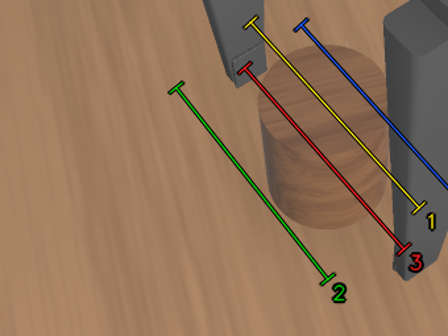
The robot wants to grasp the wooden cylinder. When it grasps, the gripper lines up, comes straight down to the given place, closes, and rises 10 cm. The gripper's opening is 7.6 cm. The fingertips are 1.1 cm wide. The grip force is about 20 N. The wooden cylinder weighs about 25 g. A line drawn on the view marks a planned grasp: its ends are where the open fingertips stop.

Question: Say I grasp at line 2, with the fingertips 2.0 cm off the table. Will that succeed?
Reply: No
